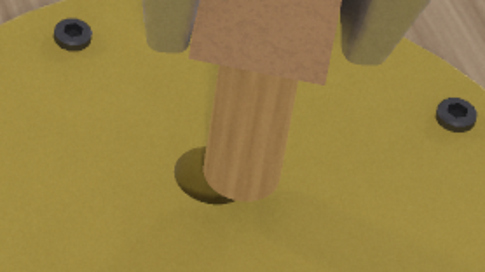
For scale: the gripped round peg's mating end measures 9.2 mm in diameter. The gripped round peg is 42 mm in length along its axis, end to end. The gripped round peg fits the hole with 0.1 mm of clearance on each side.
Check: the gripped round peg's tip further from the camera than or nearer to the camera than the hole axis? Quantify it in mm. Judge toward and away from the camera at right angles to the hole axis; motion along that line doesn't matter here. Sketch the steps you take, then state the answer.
Lower end at (241, 172), hole at (212, 175)
Gap along the axis ≈ 4.2 mm
Pushed straight in, it lands at (237, 194)
Its miss has a component of 14.4 px nearer to the camera
Scale that way ≈ 6.12 px/mm
Offset = 14.4 / 6.12 = 2.4 mm
Answer: Nearer, 2.4 mm
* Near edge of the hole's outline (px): (207, 203)
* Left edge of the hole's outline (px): (174, 167)
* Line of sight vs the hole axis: 42°
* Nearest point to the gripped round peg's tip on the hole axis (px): (216, 152)
